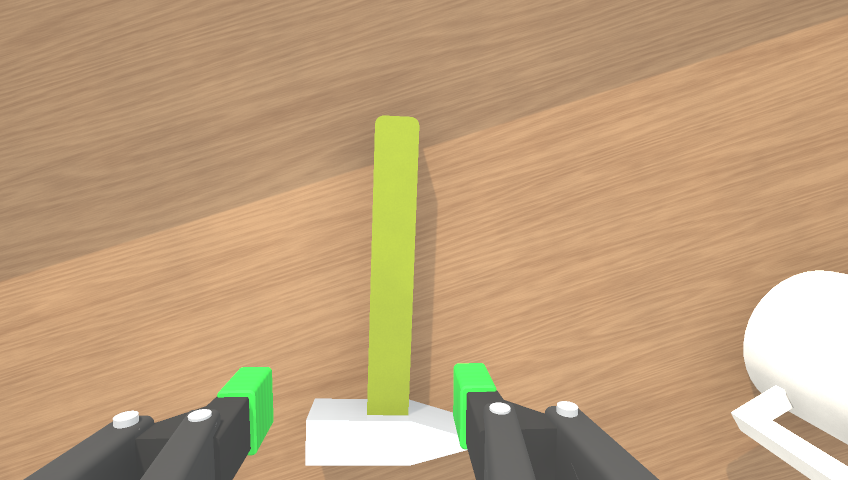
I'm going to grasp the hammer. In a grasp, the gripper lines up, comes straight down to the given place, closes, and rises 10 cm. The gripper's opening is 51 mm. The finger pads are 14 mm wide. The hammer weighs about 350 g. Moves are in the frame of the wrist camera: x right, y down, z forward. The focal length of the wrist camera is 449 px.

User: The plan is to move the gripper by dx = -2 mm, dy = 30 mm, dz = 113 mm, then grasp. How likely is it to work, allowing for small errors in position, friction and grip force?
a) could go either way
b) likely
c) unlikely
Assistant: b
